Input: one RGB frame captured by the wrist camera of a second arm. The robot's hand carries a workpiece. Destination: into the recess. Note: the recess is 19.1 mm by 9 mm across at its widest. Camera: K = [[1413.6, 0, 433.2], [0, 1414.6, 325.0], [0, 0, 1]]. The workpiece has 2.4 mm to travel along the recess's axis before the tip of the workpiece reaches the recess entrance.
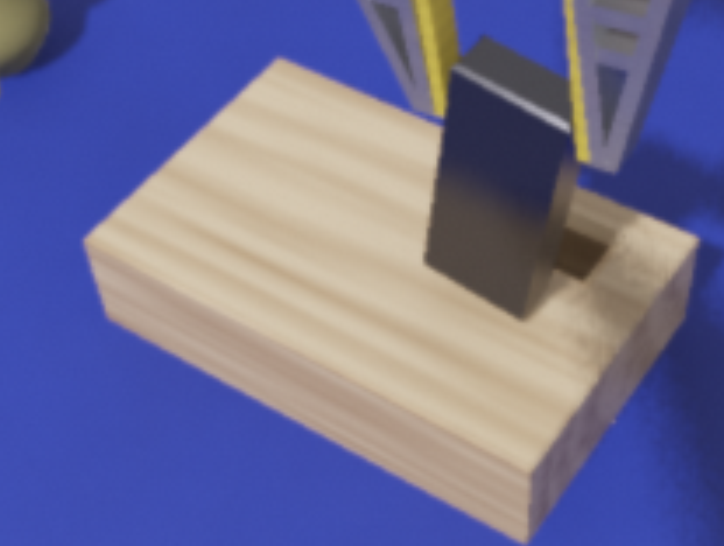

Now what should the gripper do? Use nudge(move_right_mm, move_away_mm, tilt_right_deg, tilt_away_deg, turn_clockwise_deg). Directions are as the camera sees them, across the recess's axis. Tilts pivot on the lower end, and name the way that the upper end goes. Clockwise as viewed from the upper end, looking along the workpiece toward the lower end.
nudge(9.6, 12.2, -7, 4, 0)

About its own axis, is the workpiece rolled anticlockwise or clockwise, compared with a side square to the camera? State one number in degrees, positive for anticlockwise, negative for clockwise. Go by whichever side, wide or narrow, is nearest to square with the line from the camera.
-23

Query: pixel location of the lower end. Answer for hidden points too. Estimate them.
[484, 278]

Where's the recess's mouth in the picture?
[546, 233]

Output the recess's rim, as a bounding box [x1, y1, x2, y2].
[482, 193, 611, 274]

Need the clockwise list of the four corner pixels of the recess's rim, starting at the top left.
[510, 193], [611, 238], [584, 274], [482, 227]

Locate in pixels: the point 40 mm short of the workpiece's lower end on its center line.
[522, 98]

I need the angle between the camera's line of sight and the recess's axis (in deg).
43°

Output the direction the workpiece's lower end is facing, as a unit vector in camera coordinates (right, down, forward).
[-0.09, 0.57, 0.82]

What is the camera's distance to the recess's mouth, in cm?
23.1 cm

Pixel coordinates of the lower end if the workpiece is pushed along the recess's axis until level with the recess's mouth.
[484, 288]

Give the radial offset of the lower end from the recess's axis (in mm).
15.5 mm

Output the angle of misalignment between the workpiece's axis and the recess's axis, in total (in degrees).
8°
